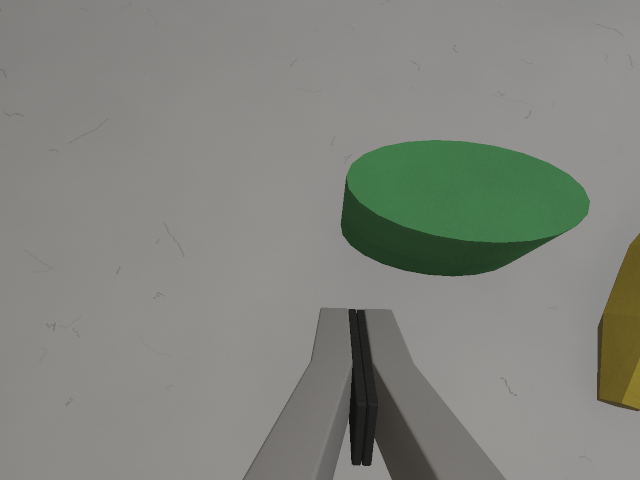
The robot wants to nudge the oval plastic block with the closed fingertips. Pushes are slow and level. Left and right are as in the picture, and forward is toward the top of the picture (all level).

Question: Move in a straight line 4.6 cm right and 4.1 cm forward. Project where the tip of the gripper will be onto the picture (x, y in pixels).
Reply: (469, 224)

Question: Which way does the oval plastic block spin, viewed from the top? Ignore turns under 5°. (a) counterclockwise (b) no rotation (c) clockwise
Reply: a

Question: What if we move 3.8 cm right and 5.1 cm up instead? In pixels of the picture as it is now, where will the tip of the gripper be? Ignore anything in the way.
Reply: (568, 313)

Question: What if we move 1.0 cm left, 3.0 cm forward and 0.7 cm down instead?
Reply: (325, 257)

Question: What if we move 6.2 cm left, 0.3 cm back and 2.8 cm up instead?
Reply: (127, 338)
